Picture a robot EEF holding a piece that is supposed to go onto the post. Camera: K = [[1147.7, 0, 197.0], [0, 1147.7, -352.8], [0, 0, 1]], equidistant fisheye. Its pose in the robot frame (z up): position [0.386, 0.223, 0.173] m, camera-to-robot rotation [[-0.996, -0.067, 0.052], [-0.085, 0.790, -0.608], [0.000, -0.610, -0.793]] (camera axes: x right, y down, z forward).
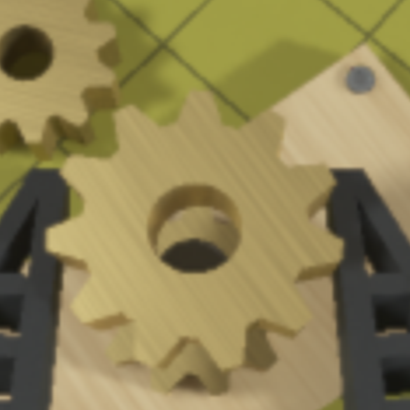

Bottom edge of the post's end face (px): (193, 306)

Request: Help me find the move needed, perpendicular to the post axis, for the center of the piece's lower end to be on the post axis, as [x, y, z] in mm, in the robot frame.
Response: [0.5, 3.1, 0.0]

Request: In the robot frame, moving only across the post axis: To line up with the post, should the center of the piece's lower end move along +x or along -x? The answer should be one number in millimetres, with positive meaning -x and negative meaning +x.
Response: -1

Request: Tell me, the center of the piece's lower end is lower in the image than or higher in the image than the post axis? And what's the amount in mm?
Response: 3 mm higher

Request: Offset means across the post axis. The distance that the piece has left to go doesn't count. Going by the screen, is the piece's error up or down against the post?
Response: The error is up on the screen.

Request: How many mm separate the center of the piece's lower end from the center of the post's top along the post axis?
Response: Unclear when looking along the axis: roughly 0 to 9 mm. A side view would help.
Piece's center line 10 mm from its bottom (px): (196, 236)
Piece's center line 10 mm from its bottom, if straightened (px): (199, 236)
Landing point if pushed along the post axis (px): (199, 253)
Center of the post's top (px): (193, 275)
